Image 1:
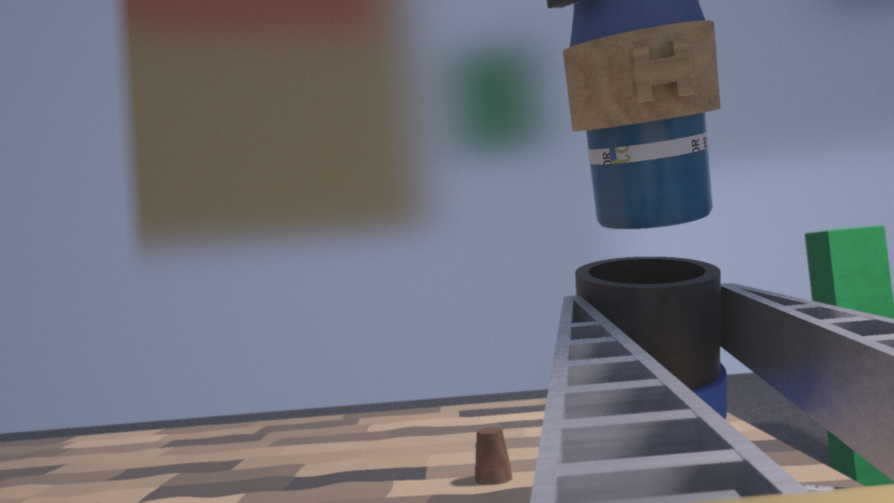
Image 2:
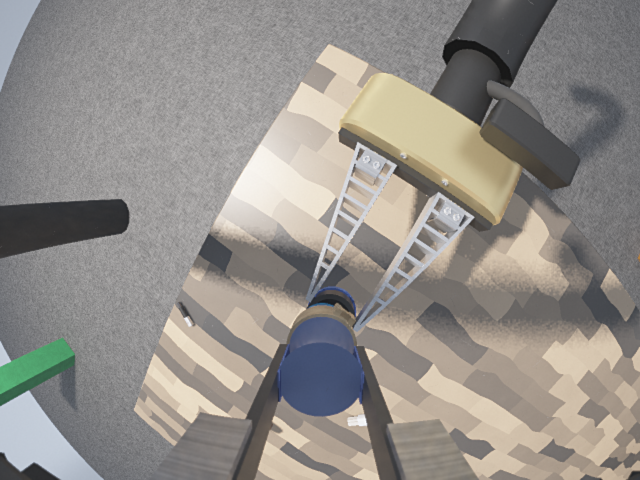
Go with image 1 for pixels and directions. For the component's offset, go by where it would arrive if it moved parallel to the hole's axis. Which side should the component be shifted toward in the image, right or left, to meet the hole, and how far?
Left, 2.2 mm
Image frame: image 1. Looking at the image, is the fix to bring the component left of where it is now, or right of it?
The fix is to bring it left.
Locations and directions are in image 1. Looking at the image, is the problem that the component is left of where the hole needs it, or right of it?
It's right of it.
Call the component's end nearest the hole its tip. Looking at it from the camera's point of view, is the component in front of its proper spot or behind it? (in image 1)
behind
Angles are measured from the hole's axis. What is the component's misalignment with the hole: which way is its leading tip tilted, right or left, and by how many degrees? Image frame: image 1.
Right, 4 degrees
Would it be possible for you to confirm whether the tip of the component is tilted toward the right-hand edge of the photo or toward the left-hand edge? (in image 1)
It is tilted toward the right-hand edge.
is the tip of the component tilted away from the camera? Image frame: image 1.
yes
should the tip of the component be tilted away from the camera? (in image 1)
no
